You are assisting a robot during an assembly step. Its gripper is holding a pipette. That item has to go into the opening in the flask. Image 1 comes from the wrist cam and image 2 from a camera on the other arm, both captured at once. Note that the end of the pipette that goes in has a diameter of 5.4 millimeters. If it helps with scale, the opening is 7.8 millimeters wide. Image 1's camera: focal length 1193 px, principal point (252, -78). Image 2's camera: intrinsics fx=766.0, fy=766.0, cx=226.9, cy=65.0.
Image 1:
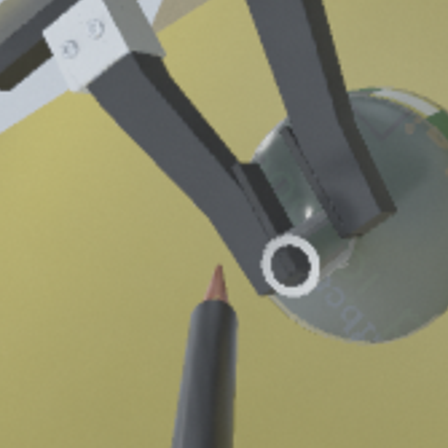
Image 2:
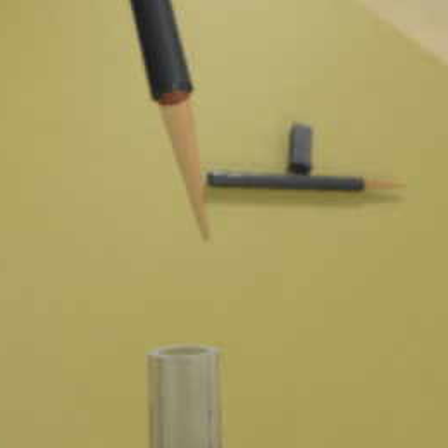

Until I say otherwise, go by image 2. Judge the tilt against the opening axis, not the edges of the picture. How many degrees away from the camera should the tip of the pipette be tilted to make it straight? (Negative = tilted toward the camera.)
16°
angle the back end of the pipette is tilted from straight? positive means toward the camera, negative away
-16°
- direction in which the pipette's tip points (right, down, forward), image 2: [0.24, 0.86, -0.45]
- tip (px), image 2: (206, 239)
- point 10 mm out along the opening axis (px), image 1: (273, 278)
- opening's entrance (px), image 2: (183, 351)
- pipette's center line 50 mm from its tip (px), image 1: (207, 392)
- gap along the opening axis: 17 mm
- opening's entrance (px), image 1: (290, 266)
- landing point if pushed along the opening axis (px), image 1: (252, 247)
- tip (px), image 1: (219, 267)
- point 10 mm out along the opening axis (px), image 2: (182, 285)
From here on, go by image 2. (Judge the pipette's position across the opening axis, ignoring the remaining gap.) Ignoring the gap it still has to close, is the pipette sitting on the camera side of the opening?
Yes
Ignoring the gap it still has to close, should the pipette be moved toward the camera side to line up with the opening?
No
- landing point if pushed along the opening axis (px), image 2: (210, 357)
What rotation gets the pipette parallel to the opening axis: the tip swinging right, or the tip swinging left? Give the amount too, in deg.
left, 11 deg
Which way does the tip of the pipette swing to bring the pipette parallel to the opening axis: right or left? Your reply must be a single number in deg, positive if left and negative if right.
11
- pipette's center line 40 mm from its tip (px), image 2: (155, 22)
